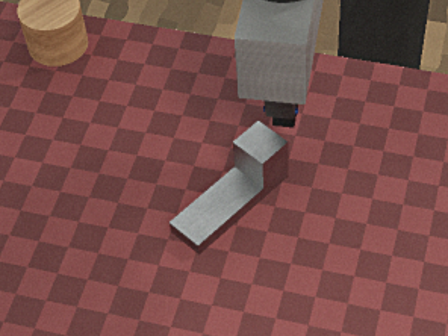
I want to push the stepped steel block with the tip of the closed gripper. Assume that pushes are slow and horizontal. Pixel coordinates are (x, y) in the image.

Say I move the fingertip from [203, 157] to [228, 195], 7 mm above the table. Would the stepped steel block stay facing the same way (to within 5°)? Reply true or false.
false
